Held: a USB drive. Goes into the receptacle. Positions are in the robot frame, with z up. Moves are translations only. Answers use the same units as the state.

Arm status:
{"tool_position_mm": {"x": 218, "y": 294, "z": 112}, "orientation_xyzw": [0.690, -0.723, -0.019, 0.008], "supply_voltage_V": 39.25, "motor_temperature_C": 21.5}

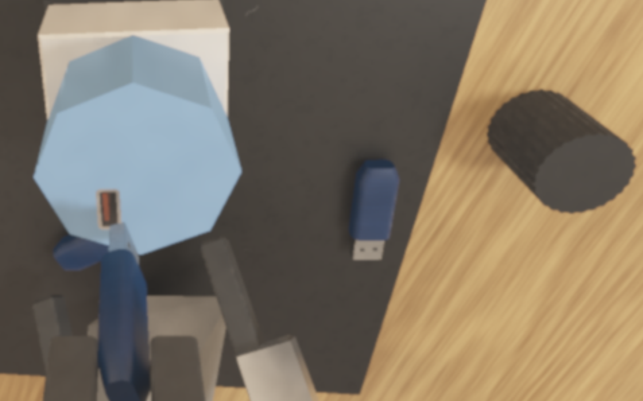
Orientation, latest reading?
[0.690, -0.723, -0.019, 0.008]
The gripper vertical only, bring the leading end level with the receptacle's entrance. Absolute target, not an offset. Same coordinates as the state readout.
{"x": 218, "y": 294, "z": 104}
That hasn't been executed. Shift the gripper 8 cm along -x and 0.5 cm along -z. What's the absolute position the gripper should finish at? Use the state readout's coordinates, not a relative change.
{"x": 138, "y": 294, "z": 107}
